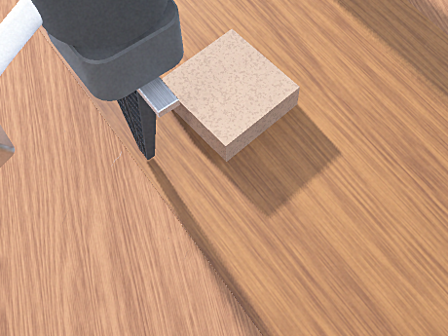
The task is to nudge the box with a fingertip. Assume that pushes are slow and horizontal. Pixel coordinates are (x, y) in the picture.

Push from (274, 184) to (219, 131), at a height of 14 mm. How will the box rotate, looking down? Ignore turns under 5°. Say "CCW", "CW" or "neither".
CW
